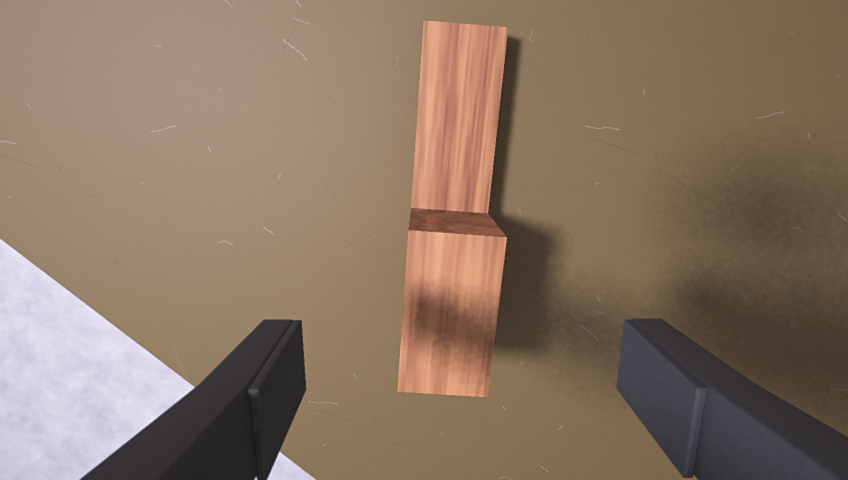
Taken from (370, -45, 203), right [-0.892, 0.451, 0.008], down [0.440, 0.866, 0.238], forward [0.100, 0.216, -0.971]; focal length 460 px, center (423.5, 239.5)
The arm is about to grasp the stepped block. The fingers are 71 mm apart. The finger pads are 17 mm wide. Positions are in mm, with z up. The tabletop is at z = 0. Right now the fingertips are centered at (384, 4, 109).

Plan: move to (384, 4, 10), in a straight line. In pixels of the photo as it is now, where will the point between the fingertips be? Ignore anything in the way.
(442, 245)

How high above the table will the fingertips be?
10 mm

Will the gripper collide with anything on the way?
No.
